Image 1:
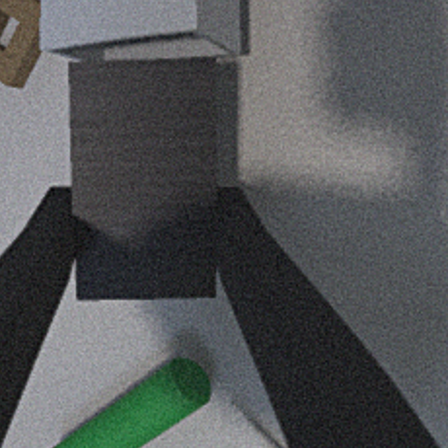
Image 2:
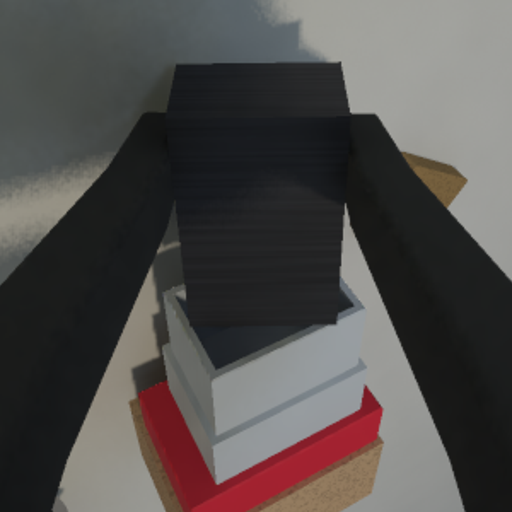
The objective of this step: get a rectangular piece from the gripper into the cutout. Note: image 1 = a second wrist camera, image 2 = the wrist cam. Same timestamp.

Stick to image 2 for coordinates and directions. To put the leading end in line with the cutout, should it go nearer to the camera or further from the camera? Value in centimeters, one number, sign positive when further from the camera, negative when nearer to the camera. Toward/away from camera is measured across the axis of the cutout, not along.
0.04
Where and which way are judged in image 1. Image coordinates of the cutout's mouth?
(141, 50)
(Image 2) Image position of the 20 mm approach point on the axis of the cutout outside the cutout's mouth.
(263, 247)
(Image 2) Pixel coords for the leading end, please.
(263, 292)
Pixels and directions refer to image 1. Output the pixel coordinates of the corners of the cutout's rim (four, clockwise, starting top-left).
(51, 50), (191, 32), (230, 53), (103, 65)
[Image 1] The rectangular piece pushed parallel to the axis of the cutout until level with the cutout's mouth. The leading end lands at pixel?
(142, 50)
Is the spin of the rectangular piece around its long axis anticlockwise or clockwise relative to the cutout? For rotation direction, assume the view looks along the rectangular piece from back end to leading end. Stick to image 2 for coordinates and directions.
Clockwise
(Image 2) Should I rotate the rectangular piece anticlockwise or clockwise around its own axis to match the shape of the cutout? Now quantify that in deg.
Anticlockwise, 28 deg
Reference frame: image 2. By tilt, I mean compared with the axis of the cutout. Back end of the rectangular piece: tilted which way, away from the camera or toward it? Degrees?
Away from the camera, 5°
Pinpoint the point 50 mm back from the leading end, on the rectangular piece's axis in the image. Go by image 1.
(145, 254)
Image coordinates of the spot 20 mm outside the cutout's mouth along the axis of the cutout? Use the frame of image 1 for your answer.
(141, 127)
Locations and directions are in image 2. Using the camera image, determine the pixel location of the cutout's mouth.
(263, 299)
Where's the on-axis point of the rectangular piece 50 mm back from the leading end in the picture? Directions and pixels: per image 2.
(259, 126)
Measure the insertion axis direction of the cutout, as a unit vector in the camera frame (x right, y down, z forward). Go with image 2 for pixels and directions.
[-0.01, 0.74, 0.67]
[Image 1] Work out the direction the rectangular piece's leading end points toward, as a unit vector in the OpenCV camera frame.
[-0.02, -0.98, -0.19]
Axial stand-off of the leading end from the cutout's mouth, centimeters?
0.35 cm
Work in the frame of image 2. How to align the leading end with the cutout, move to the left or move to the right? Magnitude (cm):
Right, 0.01 cm
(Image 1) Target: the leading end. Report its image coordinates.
(142, 63)
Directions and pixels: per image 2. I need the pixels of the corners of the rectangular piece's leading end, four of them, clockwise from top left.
(196, 263), (330, 261), (336, 324), (189, 327)
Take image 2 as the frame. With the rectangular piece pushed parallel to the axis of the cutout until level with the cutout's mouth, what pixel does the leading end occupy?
(263, 301)
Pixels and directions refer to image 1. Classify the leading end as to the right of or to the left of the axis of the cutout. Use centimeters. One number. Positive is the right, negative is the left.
0.01
